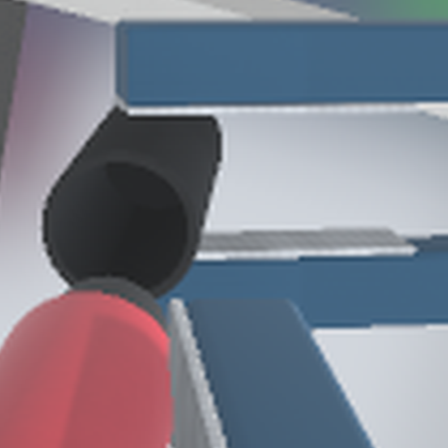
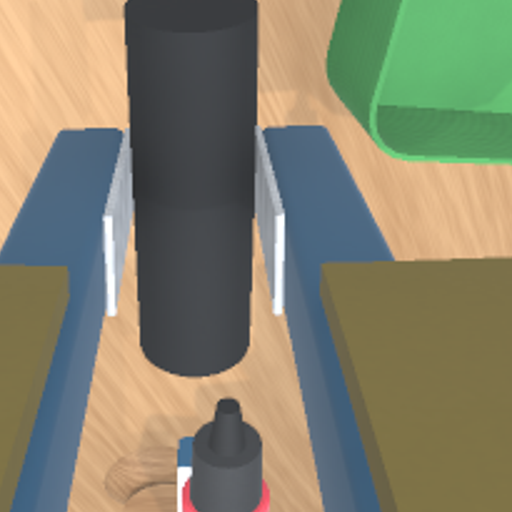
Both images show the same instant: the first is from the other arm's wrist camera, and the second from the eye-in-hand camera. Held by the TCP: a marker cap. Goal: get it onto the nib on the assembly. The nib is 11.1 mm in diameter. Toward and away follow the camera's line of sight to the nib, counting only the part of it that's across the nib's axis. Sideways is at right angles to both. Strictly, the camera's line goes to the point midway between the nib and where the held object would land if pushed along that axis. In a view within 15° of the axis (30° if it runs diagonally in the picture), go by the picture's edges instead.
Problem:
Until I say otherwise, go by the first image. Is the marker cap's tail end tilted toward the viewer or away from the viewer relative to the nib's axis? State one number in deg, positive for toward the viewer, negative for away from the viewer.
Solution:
0
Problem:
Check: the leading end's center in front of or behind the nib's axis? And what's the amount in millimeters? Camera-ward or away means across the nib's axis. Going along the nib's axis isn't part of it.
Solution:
3.9 mm in front
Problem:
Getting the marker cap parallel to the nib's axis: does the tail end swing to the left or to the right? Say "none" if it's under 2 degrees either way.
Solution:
none
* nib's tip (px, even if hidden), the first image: (117, 311)
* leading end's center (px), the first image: (120, 229)
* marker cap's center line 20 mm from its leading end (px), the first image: (140, 188)
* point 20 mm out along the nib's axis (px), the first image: (139, 258)
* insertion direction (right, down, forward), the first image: [-0.23, 0.25, -0.94]
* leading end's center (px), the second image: (194, 341)
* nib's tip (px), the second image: (228, 405)
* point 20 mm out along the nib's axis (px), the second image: (231, 295)
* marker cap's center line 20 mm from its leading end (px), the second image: (194, 217)
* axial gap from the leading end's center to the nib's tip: 11.4 mm
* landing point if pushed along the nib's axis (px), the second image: (195, 401)
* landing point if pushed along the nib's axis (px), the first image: (106, 258)
